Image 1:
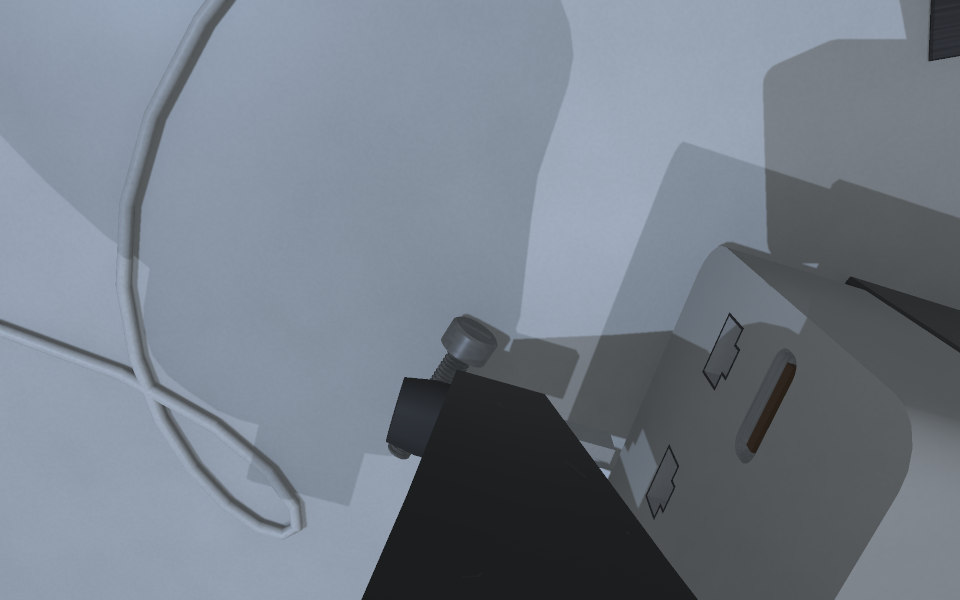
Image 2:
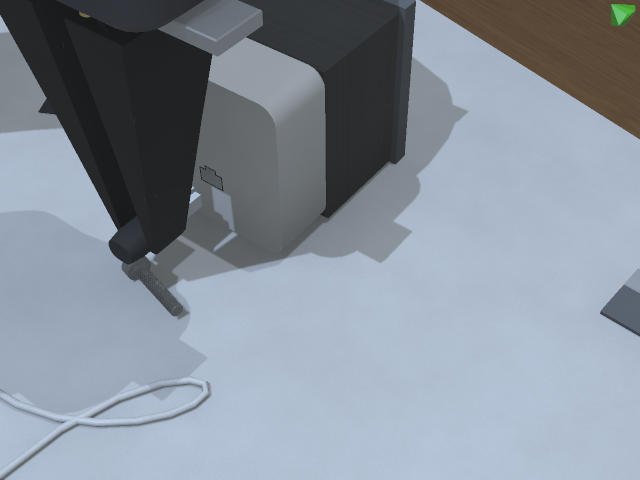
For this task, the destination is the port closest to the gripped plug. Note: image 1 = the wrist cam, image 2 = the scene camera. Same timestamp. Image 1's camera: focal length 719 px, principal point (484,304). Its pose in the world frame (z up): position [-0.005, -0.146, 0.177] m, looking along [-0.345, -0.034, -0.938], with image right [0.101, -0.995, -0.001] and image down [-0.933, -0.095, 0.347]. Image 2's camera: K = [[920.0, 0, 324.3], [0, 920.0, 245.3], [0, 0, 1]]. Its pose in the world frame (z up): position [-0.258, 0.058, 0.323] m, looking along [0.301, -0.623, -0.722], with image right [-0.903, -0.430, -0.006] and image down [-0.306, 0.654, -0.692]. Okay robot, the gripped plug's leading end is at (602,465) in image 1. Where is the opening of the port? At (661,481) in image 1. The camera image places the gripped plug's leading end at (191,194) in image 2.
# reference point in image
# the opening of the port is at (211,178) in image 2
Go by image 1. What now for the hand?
It's lined up and straight, so guide it straight in.
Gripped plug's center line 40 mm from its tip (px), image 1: (408,412)
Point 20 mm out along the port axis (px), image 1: (567,456)
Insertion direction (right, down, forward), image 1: [0.96, 0.28, 0.10]
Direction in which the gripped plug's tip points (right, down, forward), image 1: [0.95, 0.28, 0.10]
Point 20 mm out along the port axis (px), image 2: (179,204)
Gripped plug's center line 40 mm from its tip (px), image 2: (124,248)
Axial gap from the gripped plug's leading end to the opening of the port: 13 mm
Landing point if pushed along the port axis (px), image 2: (211,178)
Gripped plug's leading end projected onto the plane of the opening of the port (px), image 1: (661,481)
